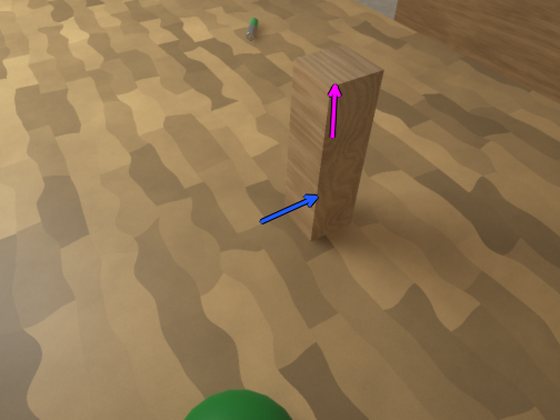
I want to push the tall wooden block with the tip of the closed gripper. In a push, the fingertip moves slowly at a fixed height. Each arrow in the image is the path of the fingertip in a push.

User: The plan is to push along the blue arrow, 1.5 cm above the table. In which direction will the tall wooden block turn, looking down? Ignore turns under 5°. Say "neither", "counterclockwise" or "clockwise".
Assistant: clockwise
